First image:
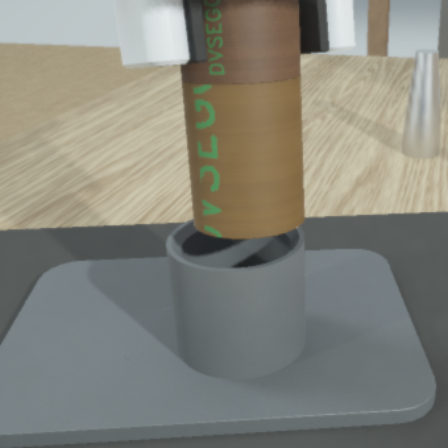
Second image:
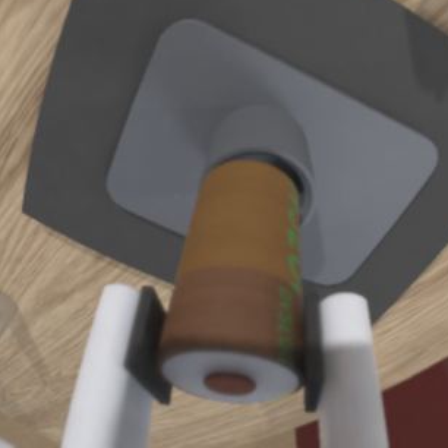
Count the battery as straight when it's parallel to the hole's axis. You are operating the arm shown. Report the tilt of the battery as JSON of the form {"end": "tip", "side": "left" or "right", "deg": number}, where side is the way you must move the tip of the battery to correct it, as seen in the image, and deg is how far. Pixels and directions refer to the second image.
{"end": "tip", "side": "left", "deg": 2.0}

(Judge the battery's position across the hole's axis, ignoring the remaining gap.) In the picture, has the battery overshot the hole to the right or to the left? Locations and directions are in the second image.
It has overshot to the left.

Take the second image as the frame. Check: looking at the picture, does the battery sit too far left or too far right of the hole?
Too far left

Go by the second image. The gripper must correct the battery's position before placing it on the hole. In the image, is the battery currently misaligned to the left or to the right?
To the left

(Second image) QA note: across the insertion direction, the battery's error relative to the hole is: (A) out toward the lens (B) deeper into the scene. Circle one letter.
A

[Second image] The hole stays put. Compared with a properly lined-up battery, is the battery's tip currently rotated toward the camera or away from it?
The tip is rotated 6.0° toward the camera.

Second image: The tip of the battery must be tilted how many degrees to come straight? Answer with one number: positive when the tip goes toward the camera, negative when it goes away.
-6.0°

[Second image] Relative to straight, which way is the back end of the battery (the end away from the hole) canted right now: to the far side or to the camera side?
Far side
